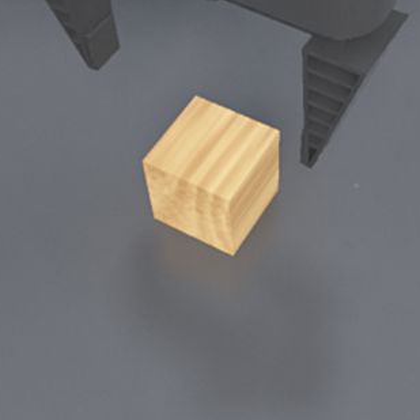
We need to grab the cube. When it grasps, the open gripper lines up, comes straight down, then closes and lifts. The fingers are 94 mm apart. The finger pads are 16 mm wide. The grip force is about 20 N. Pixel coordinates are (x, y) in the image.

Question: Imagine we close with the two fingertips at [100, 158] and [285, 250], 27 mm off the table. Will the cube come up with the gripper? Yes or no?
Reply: Yes
